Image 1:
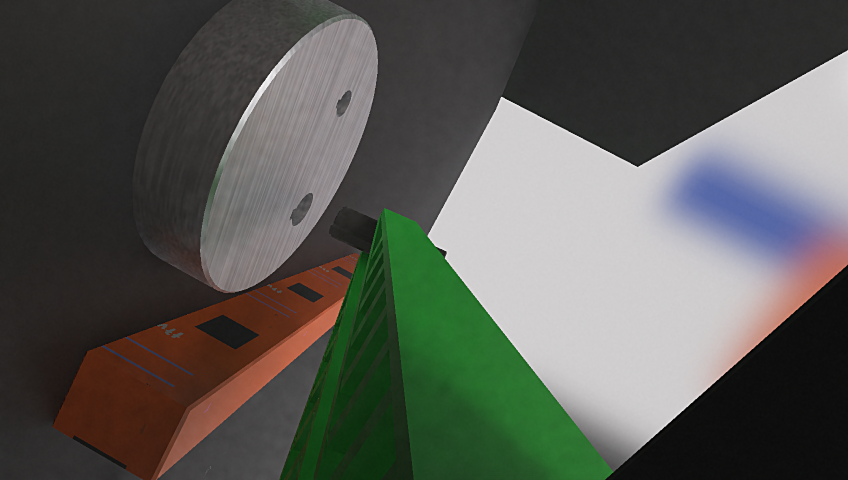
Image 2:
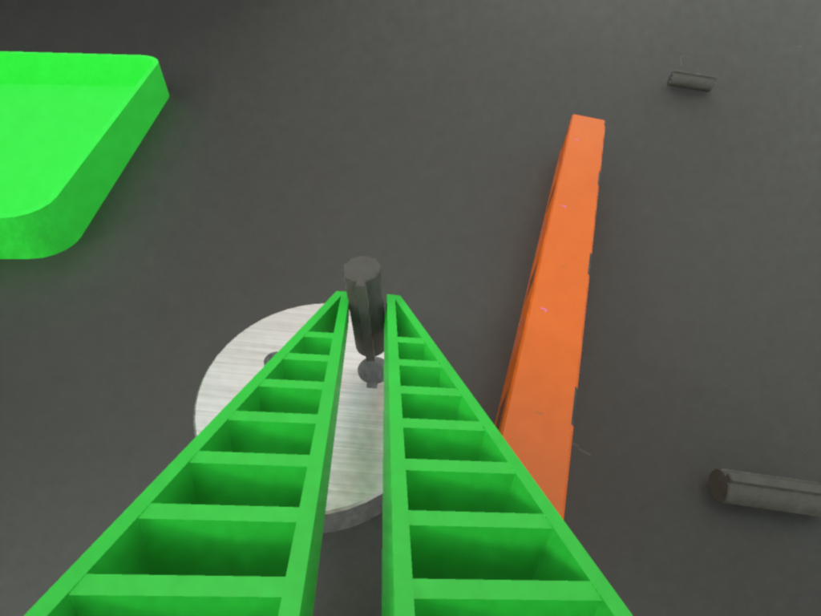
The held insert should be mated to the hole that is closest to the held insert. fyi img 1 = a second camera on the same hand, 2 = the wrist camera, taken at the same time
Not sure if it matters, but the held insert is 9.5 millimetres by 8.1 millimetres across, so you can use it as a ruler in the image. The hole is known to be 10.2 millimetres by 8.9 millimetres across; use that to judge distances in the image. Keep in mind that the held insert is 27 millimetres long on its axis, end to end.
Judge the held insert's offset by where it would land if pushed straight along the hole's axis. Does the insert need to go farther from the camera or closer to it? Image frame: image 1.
Closer to the camera, by 1.2 mm.

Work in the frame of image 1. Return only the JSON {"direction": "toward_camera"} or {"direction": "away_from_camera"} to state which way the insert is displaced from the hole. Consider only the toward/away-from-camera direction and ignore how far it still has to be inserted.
{"direction": "away_from_camera"}

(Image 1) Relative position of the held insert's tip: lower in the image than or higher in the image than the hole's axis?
Higher

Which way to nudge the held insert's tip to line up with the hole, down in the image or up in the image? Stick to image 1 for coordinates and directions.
Down

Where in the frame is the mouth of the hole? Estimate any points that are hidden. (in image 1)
(302, 209)

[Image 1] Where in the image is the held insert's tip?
(338, 221)

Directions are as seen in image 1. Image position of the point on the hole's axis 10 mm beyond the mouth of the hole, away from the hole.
(339, 229)

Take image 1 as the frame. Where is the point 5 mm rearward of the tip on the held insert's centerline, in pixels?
(357, 230)

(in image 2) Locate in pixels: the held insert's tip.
(371, 344)

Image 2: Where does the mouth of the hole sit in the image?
(374, 369)

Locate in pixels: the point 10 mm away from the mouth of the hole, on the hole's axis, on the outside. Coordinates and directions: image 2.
(374, 347)

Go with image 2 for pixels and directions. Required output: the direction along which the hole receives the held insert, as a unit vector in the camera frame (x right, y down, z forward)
[-0.05, 0.67, 0.74]

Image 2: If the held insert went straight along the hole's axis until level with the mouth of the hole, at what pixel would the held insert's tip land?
(371, 364)

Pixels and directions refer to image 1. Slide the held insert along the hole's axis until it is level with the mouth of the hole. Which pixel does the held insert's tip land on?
(307, 204)

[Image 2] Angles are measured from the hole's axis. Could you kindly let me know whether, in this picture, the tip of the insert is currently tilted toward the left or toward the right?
The tip is tilted toward the right.

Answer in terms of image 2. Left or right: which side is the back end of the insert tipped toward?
Left
